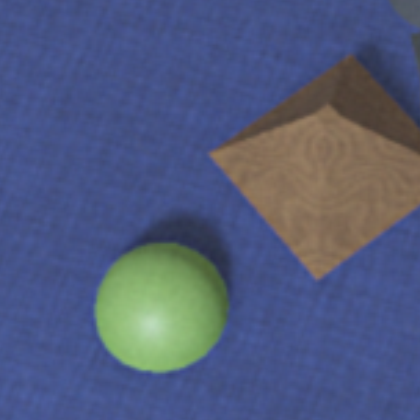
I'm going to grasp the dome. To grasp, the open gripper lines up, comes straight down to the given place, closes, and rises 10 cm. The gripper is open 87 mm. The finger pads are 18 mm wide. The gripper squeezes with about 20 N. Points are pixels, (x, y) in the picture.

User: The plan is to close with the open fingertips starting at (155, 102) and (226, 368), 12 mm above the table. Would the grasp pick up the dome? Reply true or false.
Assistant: false
